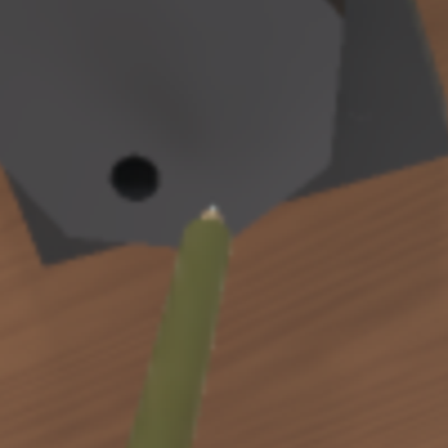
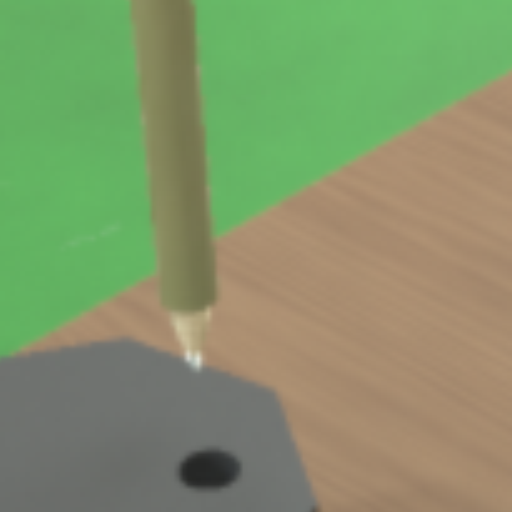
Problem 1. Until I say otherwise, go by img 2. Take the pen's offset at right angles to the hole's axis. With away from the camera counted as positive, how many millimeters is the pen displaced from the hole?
14 mm
